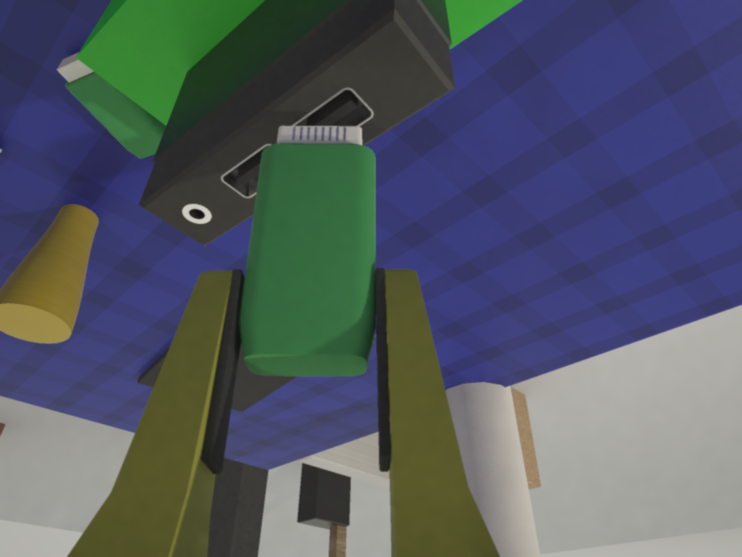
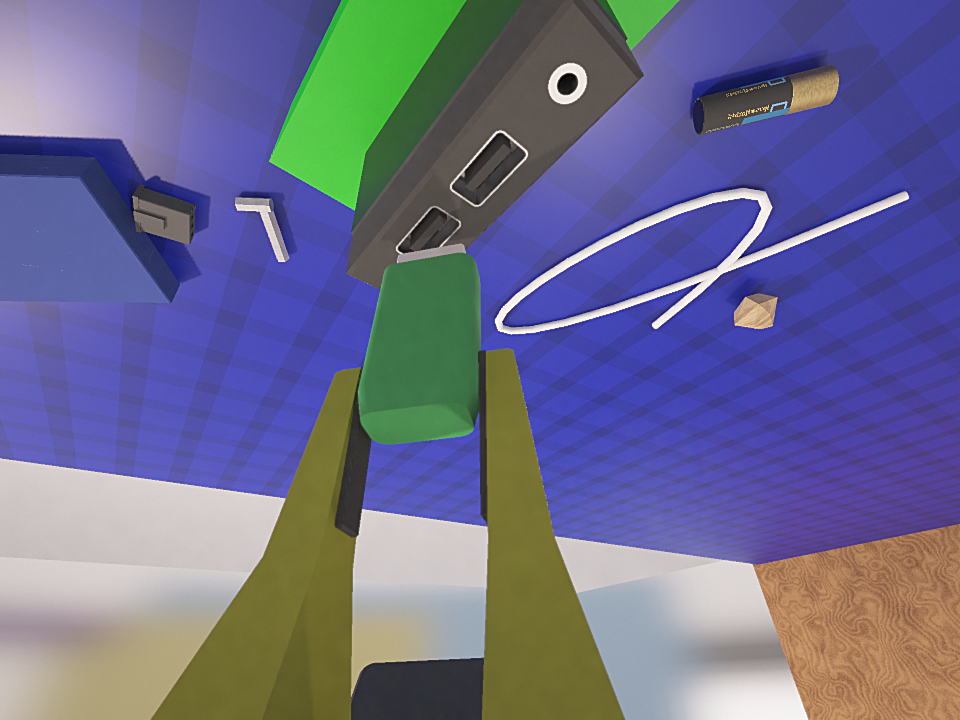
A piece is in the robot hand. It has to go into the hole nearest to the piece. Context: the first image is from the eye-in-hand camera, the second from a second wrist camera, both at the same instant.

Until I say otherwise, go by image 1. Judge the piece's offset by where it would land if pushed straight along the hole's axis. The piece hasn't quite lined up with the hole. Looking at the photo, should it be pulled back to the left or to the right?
It should be pulled back to the right.
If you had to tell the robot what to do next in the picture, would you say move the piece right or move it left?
I'd say move it right.
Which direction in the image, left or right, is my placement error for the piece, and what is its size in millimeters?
Left, 1.6 mm
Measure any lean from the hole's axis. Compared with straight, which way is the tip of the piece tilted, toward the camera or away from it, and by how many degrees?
Toward the camera, 7.6°
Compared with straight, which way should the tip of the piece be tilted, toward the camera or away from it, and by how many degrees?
Away from the camera, 7.6°
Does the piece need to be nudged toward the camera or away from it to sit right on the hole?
Away from it
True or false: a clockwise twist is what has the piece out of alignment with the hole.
True
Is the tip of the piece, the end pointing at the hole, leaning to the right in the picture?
No
